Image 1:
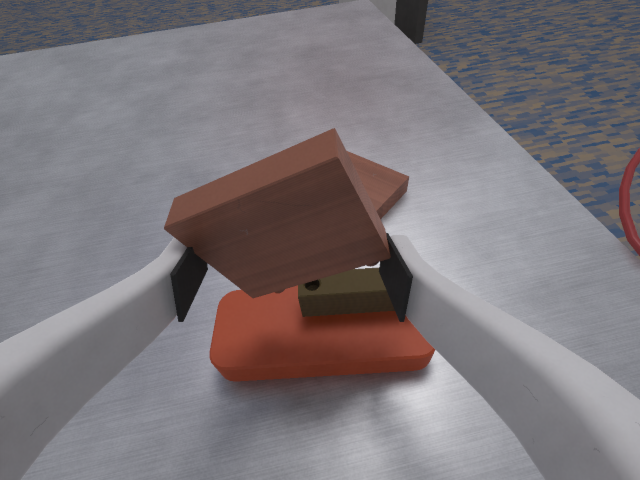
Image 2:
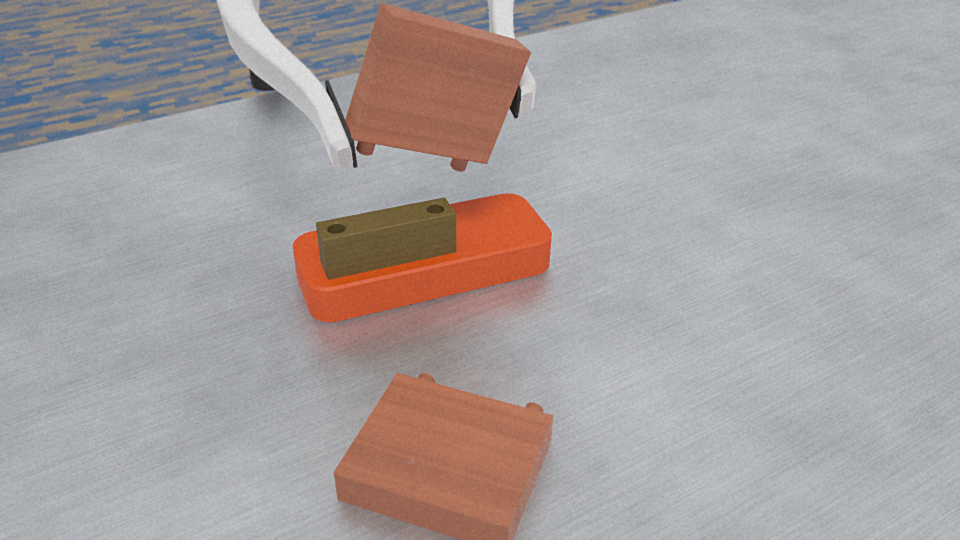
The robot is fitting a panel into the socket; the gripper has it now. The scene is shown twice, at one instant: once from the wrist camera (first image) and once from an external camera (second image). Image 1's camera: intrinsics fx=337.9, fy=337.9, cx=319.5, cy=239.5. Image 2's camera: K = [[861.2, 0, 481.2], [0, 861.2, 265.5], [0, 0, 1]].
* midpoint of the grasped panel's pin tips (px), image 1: (324, 274)
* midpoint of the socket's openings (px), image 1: (356, 280)
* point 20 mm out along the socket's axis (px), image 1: (356, 249)
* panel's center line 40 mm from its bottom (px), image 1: (263, 202)
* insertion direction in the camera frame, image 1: [0.07, 0.64, 0.76]
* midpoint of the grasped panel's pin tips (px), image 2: (411, 160)
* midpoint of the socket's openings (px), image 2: (386, 217)
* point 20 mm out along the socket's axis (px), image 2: (383, 167)
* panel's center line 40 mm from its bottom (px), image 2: (449, 54)
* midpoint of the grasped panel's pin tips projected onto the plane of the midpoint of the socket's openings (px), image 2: (413, 200)
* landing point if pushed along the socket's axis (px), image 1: (327, 297)

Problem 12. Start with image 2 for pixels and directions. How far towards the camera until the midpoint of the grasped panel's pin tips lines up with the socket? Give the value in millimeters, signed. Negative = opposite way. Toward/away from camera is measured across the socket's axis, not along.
10.3

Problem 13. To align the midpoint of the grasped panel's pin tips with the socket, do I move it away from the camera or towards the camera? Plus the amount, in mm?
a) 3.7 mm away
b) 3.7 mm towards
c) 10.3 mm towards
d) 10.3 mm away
c

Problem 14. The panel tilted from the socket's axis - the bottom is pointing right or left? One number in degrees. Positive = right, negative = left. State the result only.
-20

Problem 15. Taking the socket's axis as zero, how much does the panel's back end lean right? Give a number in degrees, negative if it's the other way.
20

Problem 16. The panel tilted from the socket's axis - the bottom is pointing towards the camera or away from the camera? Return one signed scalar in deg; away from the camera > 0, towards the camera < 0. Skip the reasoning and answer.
-6

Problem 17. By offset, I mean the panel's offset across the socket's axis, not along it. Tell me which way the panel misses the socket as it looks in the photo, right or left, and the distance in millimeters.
Right, 9.8 millimeters

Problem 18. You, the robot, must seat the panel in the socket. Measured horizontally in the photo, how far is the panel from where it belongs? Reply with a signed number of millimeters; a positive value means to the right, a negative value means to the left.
+9.8 mm

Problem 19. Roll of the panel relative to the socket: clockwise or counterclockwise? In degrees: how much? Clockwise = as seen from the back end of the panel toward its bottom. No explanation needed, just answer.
0°

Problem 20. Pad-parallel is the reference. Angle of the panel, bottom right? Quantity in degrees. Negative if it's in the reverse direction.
-29
